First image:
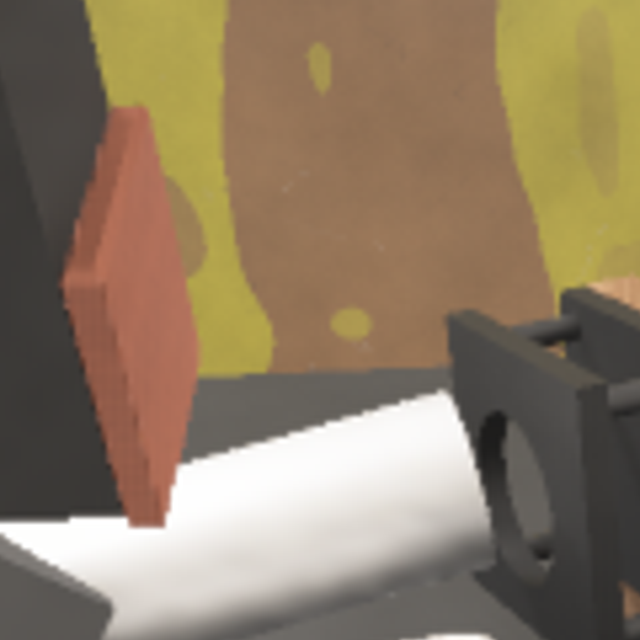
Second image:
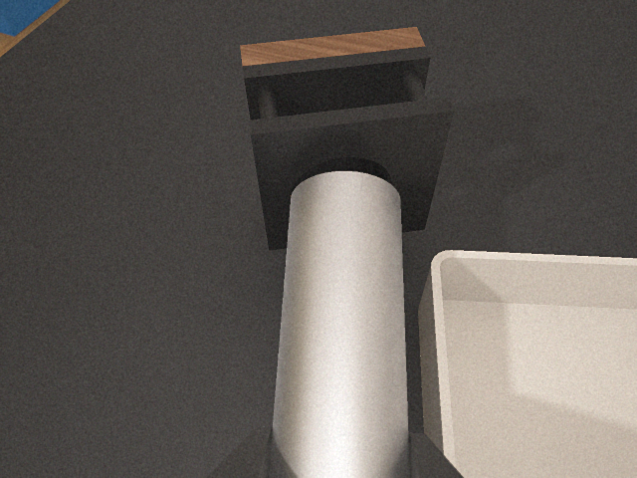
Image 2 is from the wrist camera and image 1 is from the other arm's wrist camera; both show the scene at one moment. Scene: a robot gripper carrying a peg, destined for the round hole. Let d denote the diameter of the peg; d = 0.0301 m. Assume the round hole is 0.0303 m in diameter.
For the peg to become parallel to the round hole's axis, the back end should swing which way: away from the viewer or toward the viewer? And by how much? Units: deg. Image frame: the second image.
Toward, 5°
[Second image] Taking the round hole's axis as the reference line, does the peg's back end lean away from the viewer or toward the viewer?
Away
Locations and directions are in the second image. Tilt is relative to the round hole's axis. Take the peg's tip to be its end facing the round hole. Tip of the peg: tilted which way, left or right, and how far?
12° to the right
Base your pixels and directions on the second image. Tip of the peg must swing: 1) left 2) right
1
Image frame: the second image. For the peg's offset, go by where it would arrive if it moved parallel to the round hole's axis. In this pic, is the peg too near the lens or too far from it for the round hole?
Too near
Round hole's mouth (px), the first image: (513, 498)
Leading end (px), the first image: (468, 478)
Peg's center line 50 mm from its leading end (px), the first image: (174, 564)
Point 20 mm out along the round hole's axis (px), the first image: (404, 526)
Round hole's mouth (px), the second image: (340, 194)
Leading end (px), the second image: (345, 203)
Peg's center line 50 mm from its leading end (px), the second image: (341, 386)
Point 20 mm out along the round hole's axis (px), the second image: (354, 250)
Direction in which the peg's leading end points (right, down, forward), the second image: [0.04, -0.88, 0.47]
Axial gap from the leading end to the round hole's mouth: 7.7 mm
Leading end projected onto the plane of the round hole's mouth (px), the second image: (340, 182)
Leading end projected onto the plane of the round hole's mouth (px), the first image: (510, 468)
